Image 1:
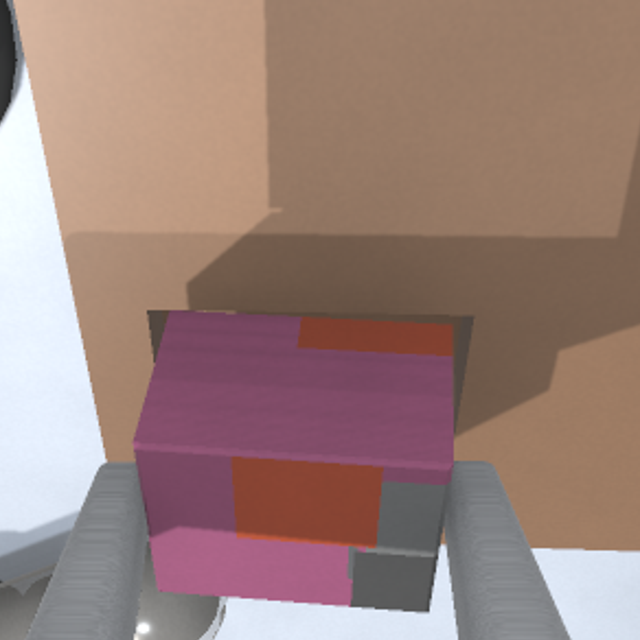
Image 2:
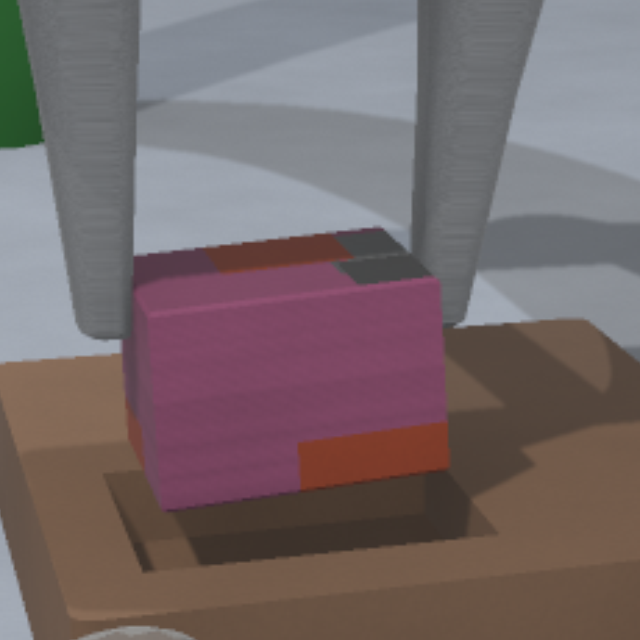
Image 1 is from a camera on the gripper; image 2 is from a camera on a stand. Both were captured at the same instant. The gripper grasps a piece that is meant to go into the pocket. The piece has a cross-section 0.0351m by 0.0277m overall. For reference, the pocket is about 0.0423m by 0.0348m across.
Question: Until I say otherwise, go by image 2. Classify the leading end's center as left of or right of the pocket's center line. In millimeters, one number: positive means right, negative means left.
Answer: -1.1
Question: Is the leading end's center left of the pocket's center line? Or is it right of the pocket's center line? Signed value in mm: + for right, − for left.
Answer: -1.1
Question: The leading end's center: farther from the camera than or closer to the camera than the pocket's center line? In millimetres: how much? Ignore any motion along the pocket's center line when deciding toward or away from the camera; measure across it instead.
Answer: farther, 6.2 mm
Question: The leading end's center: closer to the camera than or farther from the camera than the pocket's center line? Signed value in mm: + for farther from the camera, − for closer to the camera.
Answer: +6.2
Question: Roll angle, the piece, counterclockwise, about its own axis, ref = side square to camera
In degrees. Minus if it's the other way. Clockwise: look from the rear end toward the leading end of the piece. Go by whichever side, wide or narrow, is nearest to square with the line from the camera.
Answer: +10.5
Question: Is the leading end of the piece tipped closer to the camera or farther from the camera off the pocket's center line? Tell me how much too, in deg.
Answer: farther, 0.5 deg
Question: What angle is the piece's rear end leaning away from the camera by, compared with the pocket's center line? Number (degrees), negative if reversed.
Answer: -0.5
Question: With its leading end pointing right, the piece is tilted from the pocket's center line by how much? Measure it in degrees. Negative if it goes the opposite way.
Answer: +3.0
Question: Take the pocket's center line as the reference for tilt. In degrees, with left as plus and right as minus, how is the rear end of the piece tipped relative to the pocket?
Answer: +3.0°
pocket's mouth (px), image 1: (307, 409)
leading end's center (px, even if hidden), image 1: (308, 395)
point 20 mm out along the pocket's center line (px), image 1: (302, 517)
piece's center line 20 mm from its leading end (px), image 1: (294, 507)
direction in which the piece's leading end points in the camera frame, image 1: [0.12, -0.74, 0.67]
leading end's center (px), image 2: (285, 456)
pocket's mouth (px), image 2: (294, 503)
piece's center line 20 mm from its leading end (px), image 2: (275, 303)
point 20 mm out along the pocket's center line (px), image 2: (293, 346)
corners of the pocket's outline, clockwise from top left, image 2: (102, 473), (424, 443), (500, 534), (143, 572)
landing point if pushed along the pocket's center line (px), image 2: (285, 486)
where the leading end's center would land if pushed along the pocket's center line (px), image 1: (309, 376)
